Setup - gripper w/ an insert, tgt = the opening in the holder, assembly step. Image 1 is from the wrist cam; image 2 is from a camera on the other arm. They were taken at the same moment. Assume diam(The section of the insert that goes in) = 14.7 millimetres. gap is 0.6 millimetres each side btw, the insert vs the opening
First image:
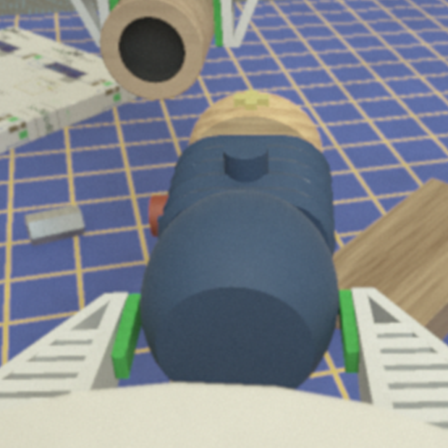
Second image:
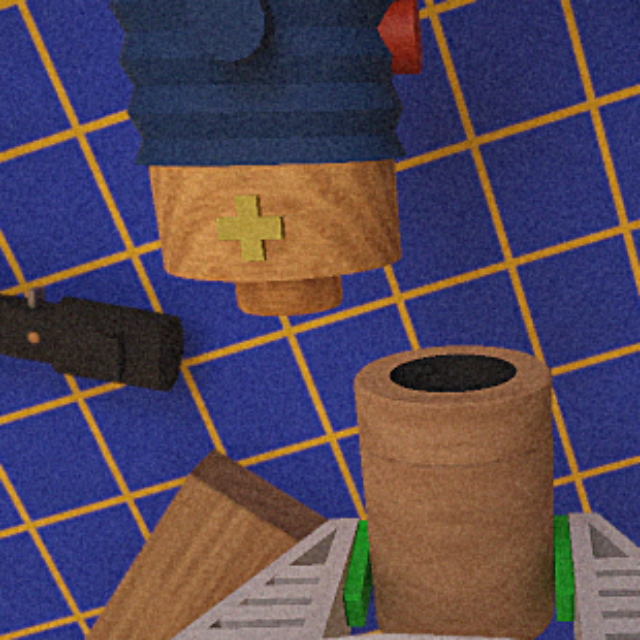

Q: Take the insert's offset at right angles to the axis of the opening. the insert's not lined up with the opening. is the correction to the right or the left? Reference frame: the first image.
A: to the left

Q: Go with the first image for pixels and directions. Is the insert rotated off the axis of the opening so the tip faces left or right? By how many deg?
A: Left, 1 deg

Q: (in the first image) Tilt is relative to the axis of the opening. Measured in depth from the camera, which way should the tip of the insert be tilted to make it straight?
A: Away from the camera

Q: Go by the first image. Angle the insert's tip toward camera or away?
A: away

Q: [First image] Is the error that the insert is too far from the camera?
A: Yes

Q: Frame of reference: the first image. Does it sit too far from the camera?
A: Yes.
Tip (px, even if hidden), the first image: (257,143)
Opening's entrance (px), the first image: (151,50)
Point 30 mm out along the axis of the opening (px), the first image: (127,95)
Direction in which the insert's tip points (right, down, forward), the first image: [-0.01, -0.57, 0.82]
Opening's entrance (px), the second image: (453,372)
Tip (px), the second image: (291,305)
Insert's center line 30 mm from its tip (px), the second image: (265,77)
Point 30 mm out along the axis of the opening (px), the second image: (440,115)
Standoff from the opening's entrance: 3.5 mm
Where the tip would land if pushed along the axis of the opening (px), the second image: (294,329)
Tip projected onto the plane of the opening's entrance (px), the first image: (257,138)

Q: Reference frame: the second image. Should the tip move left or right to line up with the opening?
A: Right

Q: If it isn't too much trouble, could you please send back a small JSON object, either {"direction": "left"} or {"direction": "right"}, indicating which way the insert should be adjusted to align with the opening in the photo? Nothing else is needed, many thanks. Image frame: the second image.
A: {"direction": "right"}

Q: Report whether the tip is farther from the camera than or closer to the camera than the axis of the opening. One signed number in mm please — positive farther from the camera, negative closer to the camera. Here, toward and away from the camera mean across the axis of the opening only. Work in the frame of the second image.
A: +25.7

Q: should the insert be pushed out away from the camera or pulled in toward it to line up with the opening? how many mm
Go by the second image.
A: pulled in toward the camera, 25.7 mm
